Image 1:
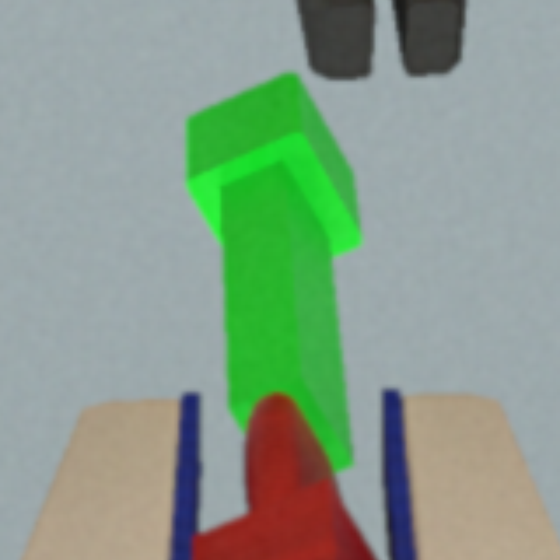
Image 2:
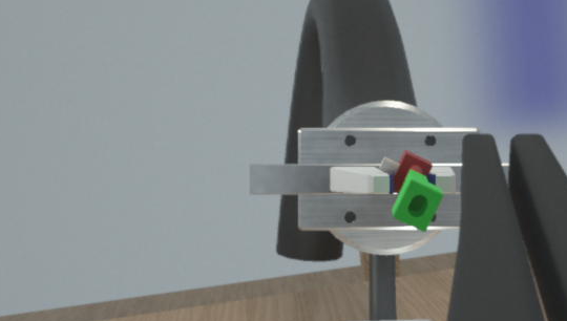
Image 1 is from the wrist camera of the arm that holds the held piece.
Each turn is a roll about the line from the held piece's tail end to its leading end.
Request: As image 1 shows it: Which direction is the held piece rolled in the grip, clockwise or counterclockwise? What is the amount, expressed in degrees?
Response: 25° counterclockwise

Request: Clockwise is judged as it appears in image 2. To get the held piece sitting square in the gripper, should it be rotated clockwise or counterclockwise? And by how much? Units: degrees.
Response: 25° counterclockwise
